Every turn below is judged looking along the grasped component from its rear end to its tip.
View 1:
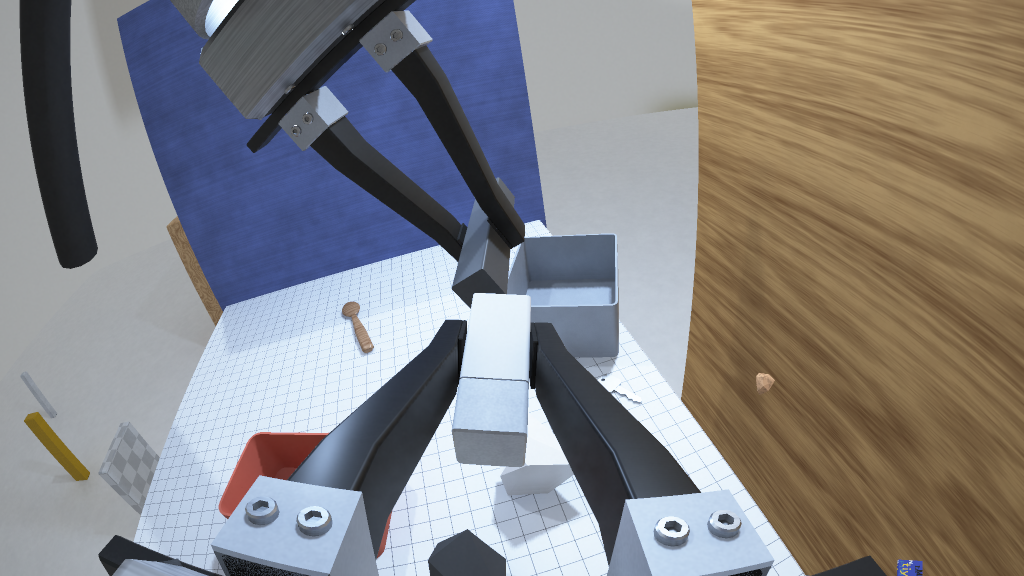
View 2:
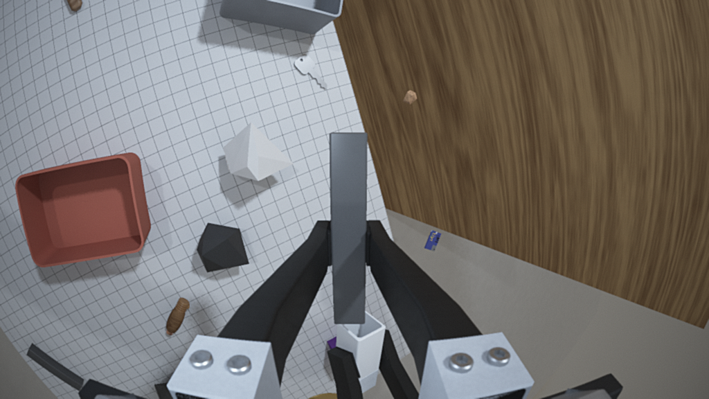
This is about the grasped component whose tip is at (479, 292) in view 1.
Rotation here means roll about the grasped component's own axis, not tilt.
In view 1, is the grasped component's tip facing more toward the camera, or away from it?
Toward
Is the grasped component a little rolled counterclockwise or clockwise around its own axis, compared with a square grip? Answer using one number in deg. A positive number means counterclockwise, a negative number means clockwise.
0
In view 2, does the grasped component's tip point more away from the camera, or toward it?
Away
